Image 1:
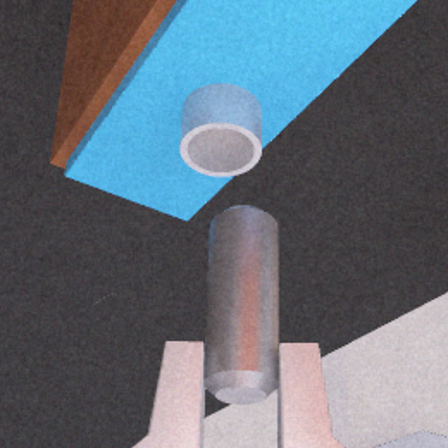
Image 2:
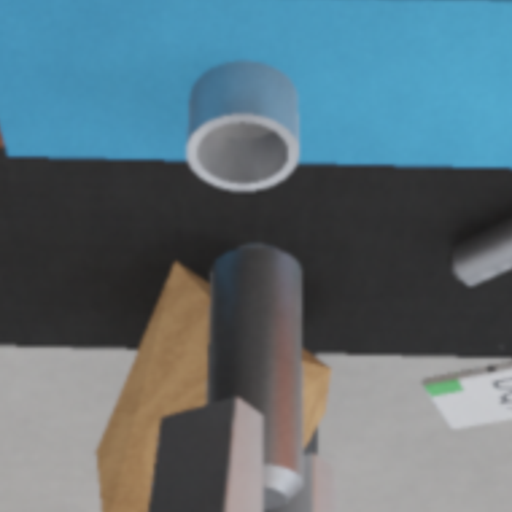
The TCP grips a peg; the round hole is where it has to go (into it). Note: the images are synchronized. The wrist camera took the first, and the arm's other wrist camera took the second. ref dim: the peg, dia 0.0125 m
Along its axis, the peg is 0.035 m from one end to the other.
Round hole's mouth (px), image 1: (220, 151)
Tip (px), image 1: (244, 218)
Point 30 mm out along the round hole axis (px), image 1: (217, 288)
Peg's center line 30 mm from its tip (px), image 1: (241, 368)
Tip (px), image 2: (256, 262)
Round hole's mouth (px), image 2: (242, 154)
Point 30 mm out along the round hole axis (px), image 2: (239, 340)
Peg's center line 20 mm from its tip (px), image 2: (254, 390)
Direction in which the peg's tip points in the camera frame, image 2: [0.02, -0.91, 0.40]
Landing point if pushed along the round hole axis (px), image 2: (257, 173)
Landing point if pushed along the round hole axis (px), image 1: (244, 152)
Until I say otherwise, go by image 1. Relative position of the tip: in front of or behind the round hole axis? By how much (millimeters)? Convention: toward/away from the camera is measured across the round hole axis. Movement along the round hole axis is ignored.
Behind, 0.3 mm
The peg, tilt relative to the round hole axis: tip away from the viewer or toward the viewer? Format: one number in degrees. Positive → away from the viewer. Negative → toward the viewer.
0
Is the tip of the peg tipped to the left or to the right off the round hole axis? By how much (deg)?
0°
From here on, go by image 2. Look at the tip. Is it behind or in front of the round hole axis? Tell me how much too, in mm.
Behind, 4.1 mm
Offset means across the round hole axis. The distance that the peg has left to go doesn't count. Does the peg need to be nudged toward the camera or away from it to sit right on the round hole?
Toward it
